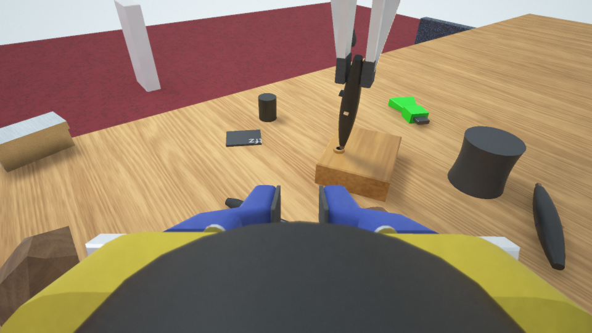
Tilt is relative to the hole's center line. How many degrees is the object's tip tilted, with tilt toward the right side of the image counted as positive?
-2°
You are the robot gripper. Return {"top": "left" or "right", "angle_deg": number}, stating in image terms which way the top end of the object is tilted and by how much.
{"top": "right", "angle_deg": 2}
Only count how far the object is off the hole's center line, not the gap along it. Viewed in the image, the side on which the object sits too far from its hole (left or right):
Right
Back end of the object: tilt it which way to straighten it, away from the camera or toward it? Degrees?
Away from the camera, 17°
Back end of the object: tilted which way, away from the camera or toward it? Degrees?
Toward the camera, 17°
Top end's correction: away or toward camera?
away
